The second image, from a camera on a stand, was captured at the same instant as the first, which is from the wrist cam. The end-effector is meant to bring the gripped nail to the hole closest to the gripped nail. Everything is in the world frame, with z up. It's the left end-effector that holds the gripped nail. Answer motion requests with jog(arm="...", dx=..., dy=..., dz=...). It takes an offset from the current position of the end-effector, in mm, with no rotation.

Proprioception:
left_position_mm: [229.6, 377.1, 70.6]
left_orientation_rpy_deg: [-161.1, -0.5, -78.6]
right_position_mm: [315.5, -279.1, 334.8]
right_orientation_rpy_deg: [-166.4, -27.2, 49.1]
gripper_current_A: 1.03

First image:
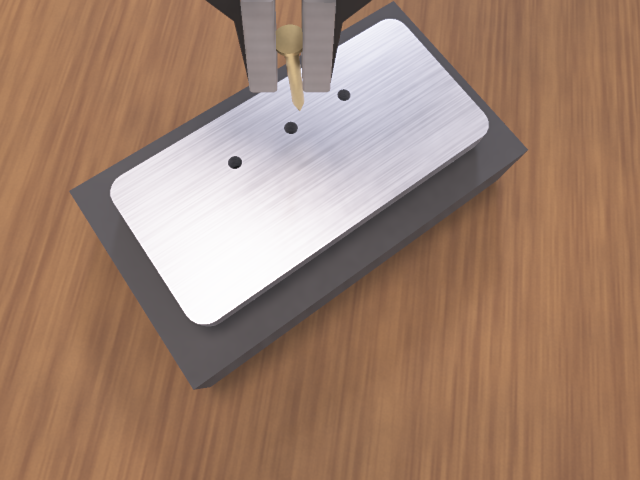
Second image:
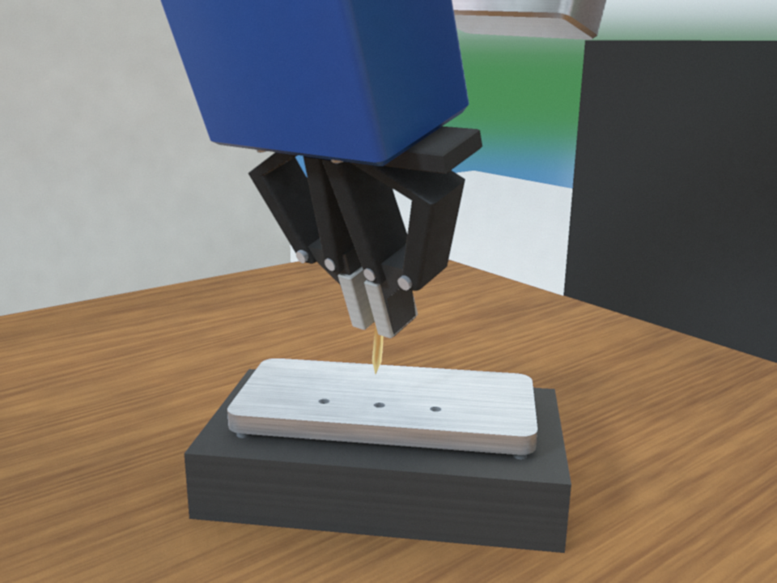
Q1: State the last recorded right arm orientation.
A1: [-166.4, -27.2, 49.1]

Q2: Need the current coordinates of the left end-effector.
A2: [229.6, 377.1, 70.6]

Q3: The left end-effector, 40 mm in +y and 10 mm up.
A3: jog(arm="left", dx=0.0, dy=40.0, dz=10.0)

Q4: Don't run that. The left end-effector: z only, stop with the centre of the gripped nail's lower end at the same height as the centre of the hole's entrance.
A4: jog(arm="left", dx=0.0, dy=0.0, dz=-11.6)
